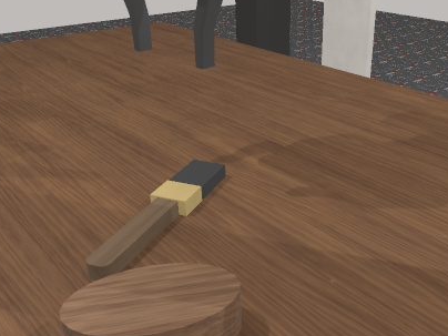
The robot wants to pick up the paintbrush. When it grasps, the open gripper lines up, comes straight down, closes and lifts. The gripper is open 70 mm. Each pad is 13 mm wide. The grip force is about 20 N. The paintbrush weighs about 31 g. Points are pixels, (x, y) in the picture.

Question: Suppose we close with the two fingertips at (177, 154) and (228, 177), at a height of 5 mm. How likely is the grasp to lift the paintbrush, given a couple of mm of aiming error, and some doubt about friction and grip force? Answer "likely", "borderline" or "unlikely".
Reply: unlikely
